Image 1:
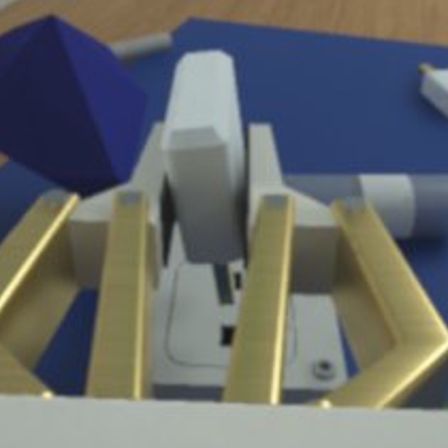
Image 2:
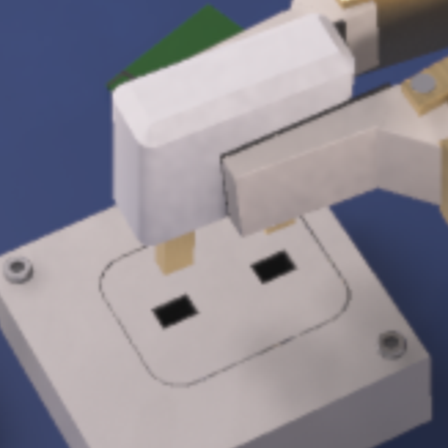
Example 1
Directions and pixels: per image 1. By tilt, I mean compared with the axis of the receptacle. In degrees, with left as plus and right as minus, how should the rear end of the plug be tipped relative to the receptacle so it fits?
-7°

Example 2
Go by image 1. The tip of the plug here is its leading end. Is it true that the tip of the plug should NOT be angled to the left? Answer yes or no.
no

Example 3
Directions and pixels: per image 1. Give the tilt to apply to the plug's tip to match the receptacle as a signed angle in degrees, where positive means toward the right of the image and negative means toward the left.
-7°

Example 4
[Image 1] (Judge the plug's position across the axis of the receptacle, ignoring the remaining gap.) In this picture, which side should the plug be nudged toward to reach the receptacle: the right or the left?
It should be nudged toward the right.

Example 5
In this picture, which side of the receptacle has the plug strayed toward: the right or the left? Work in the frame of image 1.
It has strayed toward the left.

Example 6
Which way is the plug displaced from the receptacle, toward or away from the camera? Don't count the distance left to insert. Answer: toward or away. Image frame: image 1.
toward

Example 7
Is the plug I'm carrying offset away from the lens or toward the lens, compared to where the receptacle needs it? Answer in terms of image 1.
It's offset toward the lens.

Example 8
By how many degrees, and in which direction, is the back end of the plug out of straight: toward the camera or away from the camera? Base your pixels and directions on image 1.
4°, toward the camera

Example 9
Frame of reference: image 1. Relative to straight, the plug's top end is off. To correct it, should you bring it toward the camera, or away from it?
away
